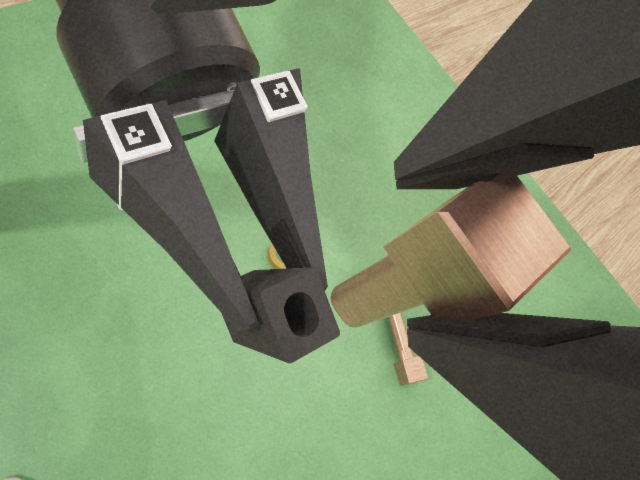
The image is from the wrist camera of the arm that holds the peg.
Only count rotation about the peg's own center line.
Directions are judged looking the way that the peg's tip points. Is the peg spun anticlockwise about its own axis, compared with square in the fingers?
yes
